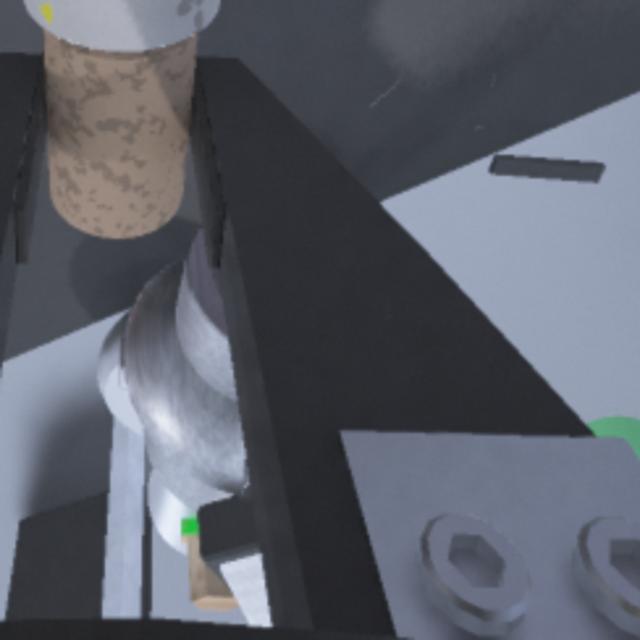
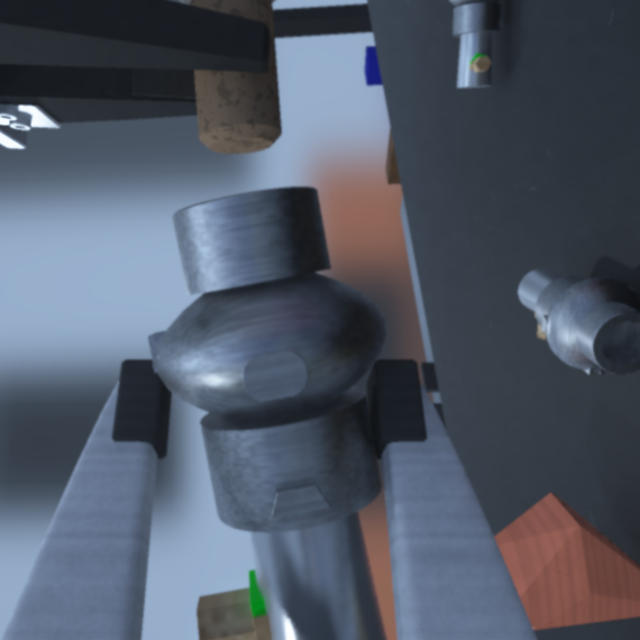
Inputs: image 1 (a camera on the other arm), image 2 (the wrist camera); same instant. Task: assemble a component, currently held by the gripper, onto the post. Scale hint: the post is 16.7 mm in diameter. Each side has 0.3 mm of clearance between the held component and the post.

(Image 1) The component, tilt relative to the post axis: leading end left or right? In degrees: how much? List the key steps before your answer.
Leading end at (274, 274)
50 mm back along its center line: (222, 430)
If it were straight, that would be at (236, 462)
The difference has a component of 16.1 px left
At about 5.86 px/mm, that's 16.1 / 5.86 = 2.7 mm
Its back end leans asin(2.7 / 50) = 3° that way, so its leading end points right
So: right, 3°
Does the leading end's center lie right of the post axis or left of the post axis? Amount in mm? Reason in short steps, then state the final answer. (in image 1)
Leading end at (274, 274), post at (116, 196)
Gap along the axis ≈ 14.9 mm
Pushed straight on, it lands at (289, 198)
Its miss has a component of 172.9 px right
Scale that way ≈ 7.99 px/mm
Offset = 172.9 / 7.99 = 21.6 mm
So: right, 21.6 mm
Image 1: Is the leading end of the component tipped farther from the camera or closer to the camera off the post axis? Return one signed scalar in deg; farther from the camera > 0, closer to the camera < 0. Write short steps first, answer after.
Leading end at (274, 274)
50 mm back along its center line: (222, 430)
If it were straight, that would be at (236, 462)
The difference has a component of 28.1 px farther from the camera
At about 5.7 px/mm, that's 28.1 / 5.7 = 4.9 mm
Its back end leans asin(4.9 / 50) = 6° that way, so its leading end points closer to the camera
So: -6
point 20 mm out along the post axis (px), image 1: (113, 296)
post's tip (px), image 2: (241, 146)
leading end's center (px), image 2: (244, 202)
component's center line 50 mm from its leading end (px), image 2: (298, 493)
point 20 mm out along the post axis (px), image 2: (249, 245)
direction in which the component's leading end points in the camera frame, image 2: [-0.18, -0.98, -0.06]
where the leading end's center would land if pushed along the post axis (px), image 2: (237, 112)
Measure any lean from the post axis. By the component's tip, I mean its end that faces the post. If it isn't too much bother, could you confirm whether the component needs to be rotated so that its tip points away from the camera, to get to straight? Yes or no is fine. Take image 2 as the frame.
Yes
